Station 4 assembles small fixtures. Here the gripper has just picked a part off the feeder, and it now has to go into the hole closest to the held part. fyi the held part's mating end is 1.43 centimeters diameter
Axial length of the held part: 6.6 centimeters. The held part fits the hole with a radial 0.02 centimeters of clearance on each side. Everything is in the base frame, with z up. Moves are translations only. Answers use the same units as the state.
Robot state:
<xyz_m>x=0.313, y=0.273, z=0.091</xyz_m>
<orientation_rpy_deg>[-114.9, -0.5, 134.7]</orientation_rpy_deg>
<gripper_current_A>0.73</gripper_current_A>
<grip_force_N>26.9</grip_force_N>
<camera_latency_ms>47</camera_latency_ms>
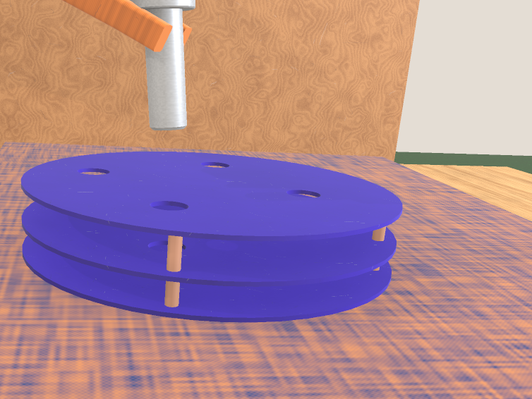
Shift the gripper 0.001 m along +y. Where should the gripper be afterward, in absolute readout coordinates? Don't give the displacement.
x=0.313, y=0.274, z=0.091
